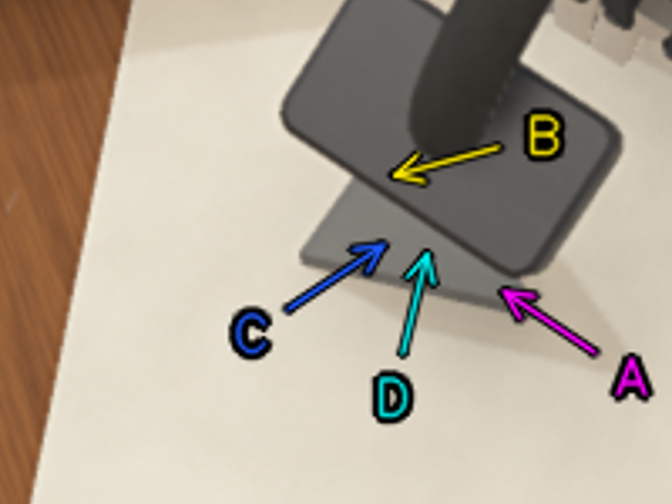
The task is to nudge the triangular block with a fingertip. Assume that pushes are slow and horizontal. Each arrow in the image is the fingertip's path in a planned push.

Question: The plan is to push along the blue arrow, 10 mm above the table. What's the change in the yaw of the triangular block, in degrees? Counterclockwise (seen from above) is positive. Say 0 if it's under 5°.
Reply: -20
